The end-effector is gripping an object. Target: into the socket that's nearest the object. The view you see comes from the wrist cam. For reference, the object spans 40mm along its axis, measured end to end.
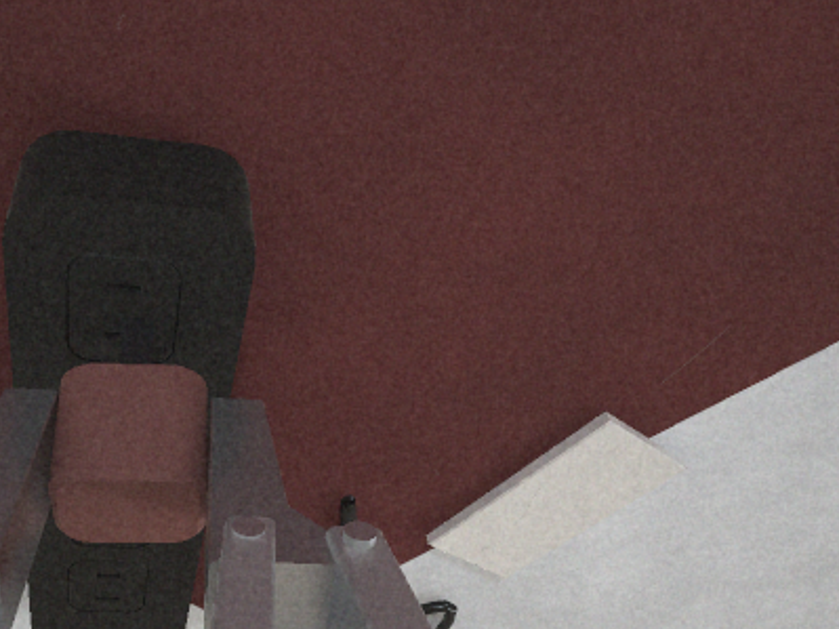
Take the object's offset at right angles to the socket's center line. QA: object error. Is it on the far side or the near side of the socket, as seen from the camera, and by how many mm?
Far side, 2.0 mm
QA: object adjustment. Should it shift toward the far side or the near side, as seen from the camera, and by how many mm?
Near side, 2.0 mm
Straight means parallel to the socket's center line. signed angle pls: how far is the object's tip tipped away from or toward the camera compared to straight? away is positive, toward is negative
-8°
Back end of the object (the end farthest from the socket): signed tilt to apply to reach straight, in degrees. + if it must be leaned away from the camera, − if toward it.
-8°
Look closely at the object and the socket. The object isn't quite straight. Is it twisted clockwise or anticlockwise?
anticlockwise
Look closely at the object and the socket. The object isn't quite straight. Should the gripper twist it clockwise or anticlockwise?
clockwise
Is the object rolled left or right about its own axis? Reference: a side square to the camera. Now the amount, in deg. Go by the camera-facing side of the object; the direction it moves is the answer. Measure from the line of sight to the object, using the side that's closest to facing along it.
3 deg left
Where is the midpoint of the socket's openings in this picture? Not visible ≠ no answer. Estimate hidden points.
[122, 313]
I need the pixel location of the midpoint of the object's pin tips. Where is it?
[138, 340]
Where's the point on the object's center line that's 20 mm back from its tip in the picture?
[134, 420]
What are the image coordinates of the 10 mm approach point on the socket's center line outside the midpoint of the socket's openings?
[120, 345]
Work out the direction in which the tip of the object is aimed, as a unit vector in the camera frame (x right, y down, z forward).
[-0.04, -0.81, 0.59]
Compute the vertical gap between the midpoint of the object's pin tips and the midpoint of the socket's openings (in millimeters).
5.8
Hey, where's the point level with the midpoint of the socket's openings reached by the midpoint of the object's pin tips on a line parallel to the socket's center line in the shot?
[139, 322]
